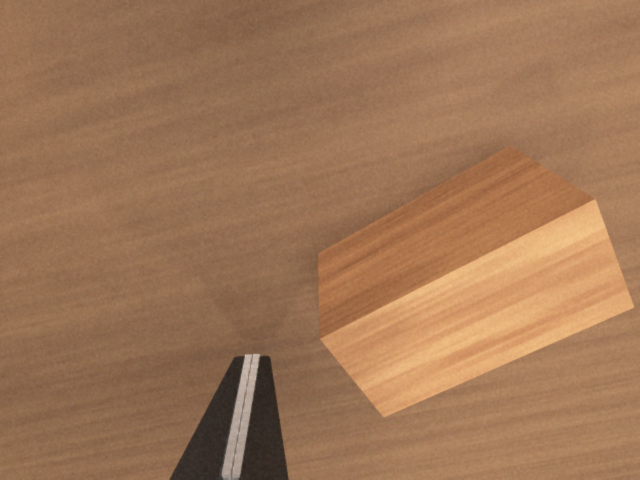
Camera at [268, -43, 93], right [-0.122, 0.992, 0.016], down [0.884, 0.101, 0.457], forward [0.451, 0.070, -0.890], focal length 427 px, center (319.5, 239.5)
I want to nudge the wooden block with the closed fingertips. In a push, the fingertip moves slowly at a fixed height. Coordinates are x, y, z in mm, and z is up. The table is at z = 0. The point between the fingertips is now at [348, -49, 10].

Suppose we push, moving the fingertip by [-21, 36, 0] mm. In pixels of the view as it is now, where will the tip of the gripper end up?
[409, 313]

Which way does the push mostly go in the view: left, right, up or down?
right

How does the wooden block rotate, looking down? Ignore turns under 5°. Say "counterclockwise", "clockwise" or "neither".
counterclockwise
